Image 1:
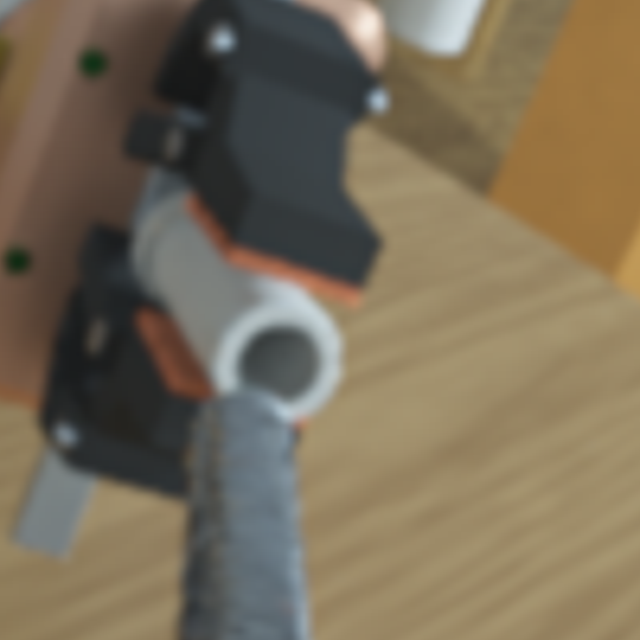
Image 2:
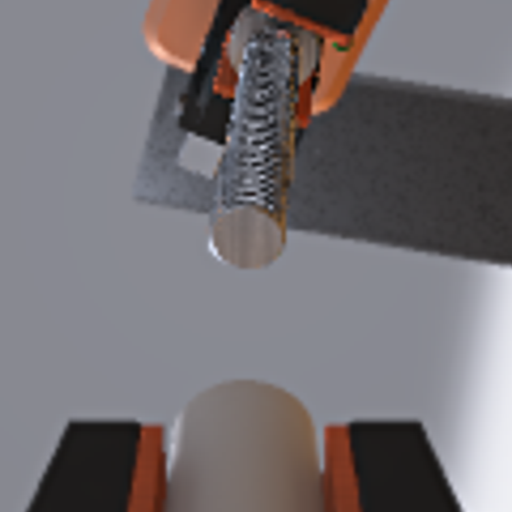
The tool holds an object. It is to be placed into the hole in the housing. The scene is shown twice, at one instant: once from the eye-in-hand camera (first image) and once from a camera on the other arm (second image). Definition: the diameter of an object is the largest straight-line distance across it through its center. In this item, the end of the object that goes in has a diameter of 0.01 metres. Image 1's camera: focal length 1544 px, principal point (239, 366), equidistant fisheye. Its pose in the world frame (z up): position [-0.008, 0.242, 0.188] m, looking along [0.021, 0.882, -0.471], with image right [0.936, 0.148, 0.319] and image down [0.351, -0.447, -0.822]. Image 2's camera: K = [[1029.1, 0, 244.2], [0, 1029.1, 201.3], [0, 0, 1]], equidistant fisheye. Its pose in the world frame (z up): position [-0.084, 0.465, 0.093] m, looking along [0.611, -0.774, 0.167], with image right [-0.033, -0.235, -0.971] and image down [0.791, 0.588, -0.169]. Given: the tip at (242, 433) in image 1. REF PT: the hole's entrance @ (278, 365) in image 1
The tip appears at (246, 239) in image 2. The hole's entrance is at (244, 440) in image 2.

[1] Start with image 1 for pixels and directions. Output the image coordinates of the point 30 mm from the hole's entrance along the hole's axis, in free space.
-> (354, 472)
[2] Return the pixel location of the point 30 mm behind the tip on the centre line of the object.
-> (242, 583)
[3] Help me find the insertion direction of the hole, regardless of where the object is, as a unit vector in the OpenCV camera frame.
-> [-0.22, -0.35, 0.91]
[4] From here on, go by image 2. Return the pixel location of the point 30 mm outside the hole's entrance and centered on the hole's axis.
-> (244, 315)
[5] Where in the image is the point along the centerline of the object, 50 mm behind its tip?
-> (270, 72)
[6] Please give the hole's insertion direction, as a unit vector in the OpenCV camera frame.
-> [0.00, 0.34, -0.94]
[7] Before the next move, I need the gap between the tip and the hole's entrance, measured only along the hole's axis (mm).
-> 27.8 mm
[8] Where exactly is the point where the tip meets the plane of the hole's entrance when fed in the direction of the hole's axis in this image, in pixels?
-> (246, 342)
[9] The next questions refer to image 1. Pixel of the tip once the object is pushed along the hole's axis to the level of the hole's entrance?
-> (186, 337)
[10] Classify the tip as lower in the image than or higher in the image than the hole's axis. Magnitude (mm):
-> higher, 4.2 mm
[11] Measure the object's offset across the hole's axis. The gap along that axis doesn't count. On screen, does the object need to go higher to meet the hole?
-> No
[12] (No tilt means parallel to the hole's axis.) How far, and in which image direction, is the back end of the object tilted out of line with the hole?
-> 13° to the left
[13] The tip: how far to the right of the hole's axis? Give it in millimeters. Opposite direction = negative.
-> -10.7
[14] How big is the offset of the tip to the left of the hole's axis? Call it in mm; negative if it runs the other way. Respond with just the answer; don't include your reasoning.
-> 10.7
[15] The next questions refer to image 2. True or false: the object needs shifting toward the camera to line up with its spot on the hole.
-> False
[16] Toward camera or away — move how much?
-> 11.5 mm away from the camera.
